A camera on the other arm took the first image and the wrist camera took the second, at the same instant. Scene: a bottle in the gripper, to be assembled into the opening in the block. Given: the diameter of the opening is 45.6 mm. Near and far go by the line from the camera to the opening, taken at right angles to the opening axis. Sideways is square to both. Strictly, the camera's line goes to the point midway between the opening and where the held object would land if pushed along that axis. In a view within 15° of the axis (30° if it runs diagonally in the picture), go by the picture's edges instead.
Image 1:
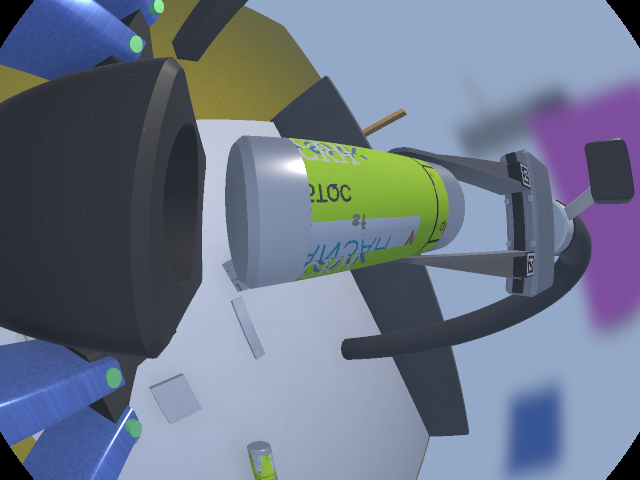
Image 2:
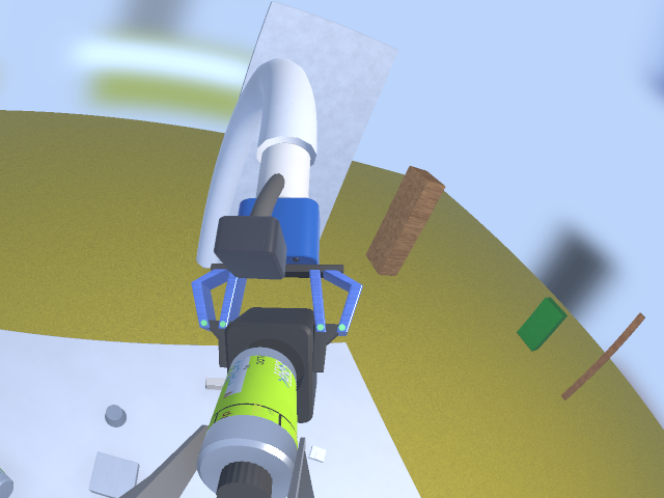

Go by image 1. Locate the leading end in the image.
x=233, y=213
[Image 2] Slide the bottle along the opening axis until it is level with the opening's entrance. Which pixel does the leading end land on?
x=267, y=368
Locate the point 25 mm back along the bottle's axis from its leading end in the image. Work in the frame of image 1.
x=312, y=208
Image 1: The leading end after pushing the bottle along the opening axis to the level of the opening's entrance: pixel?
x=184, y=212
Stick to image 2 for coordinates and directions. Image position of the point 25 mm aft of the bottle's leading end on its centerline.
x=259, y=397
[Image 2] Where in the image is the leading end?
x=262, y=375
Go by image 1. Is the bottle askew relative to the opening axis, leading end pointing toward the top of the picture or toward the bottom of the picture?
down
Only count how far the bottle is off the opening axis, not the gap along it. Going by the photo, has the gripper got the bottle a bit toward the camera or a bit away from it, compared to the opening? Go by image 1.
A bit toward the camera, 2 mm.
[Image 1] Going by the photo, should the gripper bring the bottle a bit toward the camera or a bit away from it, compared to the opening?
A bit away from the camera, 2 mm.
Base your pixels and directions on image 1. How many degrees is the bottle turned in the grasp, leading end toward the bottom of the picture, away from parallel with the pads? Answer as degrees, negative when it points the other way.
6
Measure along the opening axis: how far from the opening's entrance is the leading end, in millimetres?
14 mm
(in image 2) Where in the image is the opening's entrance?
x=271, y=370
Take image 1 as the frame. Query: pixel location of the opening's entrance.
x=185, y=203
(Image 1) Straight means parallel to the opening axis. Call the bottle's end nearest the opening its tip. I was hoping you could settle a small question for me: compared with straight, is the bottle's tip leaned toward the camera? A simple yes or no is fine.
Yes
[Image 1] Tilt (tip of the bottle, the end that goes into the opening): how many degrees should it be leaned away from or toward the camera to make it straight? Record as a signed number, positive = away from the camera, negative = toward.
8°
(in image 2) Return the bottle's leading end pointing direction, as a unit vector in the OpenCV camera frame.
[-0.11, -0.16, 0.98]
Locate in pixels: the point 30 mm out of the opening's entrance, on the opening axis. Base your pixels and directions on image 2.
x=262, y=388
